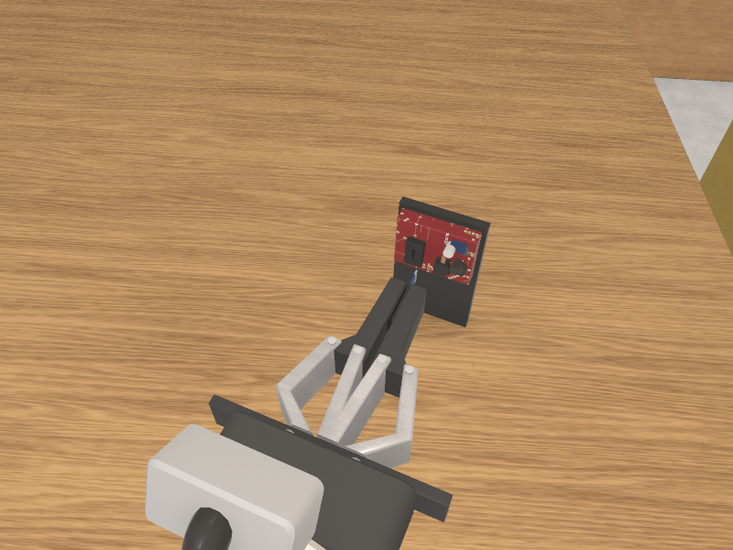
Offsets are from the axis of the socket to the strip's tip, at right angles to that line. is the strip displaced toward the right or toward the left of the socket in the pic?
toward the right
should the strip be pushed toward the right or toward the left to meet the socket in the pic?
toward the left
